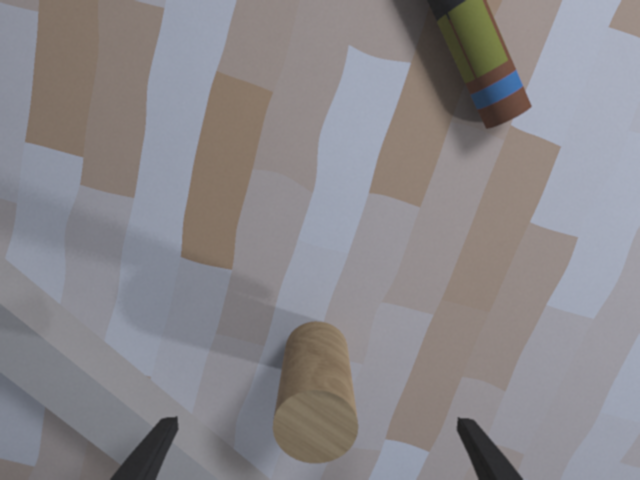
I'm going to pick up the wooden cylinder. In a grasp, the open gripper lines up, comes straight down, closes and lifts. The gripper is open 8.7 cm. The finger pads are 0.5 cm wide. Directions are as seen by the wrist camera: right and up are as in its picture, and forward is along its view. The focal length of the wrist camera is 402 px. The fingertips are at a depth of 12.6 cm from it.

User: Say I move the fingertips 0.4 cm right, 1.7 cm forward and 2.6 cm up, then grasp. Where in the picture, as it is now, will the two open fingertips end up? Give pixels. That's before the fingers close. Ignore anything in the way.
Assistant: [205, 327] and [450, 328]

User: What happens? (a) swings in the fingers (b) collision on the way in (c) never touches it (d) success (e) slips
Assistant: c

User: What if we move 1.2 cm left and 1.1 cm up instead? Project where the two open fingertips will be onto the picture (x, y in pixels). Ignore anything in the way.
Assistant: [140, 387] and [418, 388]

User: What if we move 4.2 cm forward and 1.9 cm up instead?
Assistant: [213, 331] and [422, 332]
